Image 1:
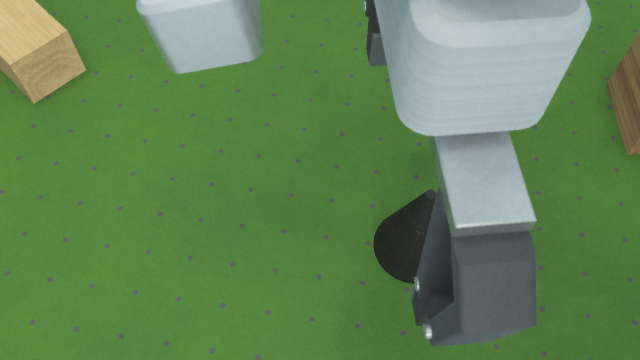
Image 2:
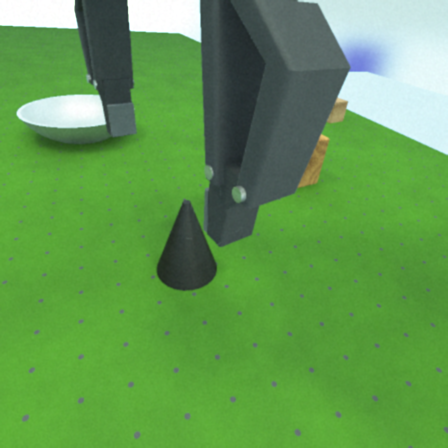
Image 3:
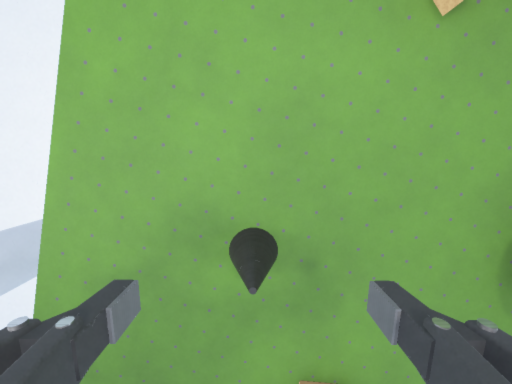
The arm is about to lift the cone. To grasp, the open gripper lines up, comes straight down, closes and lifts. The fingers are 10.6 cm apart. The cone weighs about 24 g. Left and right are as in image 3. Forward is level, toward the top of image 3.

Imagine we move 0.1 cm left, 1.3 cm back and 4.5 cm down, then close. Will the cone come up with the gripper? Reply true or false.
true
